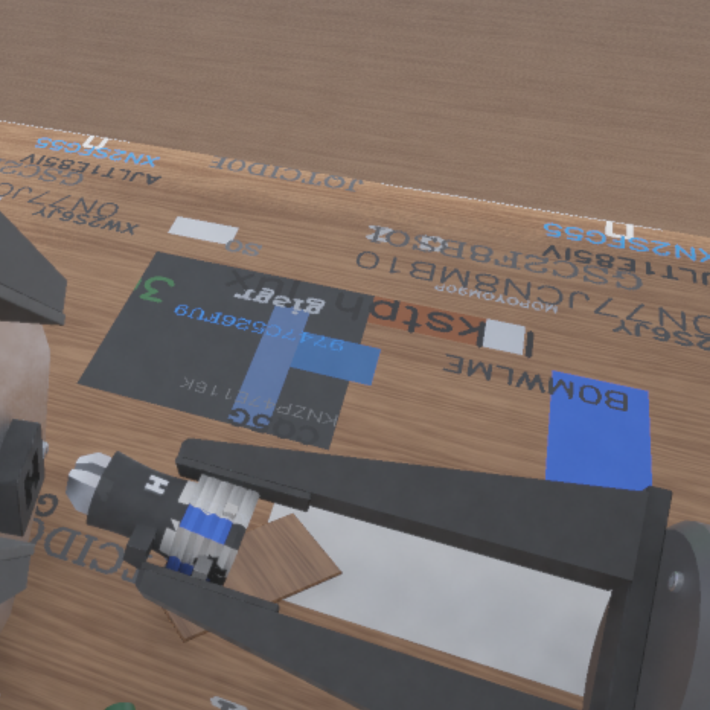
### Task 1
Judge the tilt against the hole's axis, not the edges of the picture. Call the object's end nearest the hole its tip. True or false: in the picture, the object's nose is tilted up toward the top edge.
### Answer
True

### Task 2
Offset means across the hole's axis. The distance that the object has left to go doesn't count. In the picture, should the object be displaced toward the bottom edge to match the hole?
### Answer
Yes

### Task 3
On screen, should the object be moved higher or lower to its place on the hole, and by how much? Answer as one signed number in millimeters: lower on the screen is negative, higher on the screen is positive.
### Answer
-3.6 mm

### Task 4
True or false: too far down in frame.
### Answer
False
